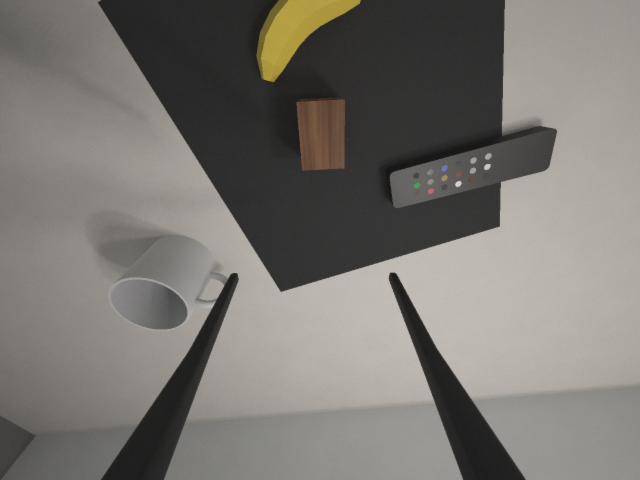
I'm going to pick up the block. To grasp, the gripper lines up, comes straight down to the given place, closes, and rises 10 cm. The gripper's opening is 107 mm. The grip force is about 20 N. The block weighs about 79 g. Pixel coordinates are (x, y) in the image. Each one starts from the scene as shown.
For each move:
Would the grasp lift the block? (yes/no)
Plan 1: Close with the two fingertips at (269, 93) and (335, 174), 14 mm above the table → no
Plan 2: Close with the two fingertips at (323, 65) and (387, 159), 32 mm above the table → no
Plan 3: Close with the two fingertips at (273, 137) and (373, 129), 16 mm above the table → yes
